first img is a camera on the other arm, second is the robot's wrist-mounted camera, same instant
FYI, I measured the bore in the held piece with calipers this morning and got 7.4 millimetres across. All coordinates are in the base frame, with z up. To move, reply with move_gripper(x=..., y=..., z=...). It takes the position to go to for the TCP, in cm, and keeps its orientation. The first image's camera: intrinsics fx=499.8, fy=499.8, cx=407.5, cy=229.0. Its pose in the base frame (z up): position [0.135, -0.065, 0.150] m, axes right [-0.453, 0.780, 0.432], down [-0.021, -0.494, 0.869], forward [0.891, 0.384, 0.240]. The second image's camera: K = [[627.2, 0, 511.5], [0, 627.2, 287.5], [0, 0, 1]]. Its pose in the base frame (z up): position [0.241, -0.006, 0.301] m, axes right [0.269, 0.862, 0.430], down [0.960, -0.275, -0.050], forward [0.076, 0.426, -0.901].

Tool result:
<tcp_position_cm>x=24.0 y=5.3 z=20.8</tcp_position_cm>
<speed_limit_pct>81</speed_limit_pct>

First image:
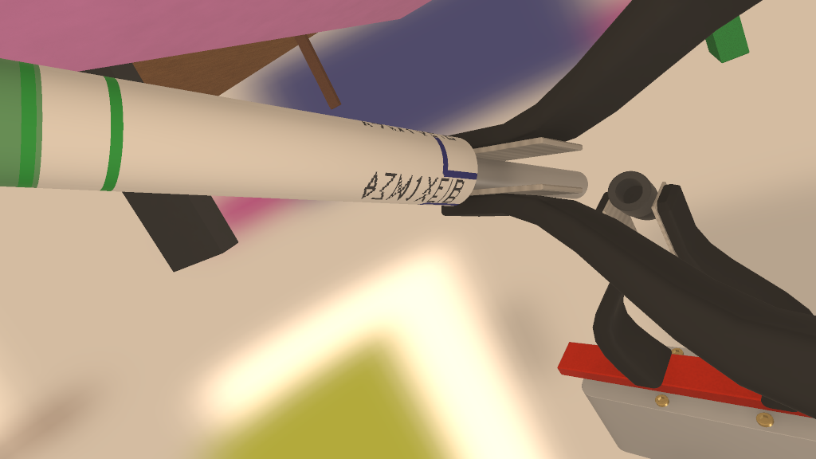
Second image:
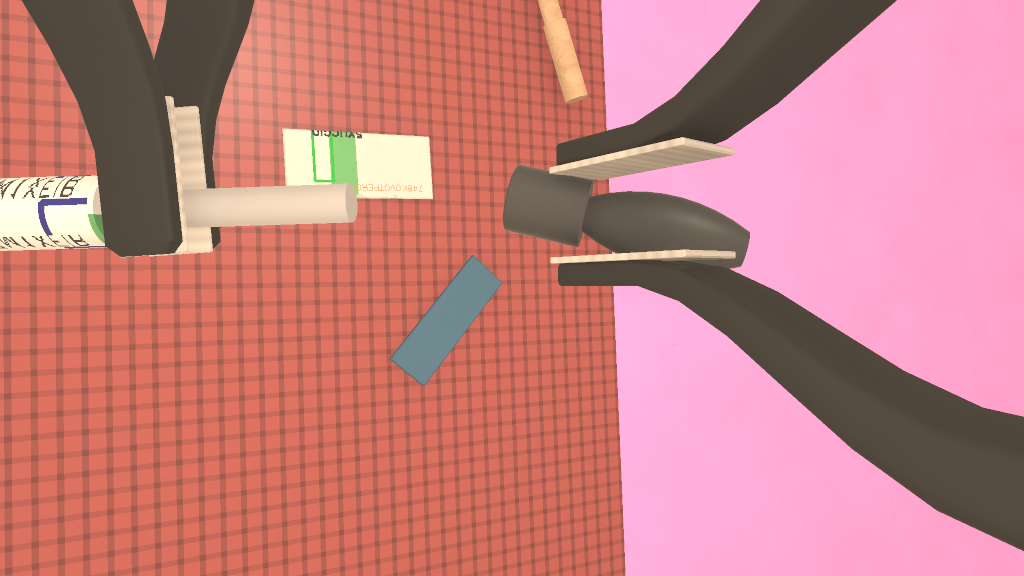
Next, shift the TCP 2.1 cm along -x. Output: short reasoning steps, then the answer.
Now at x=24.0 y=5.3 z=20.8
Move by x=-2.1 y=0.0 z=0.0
x: 24.0 - 2.1 = 21.9
y: 5.3 + 0.0 = 5.3
z: 20.8 + 0.0 = 20.8
So: move_gripper(x=21.9, y=5.3, z=20.8)
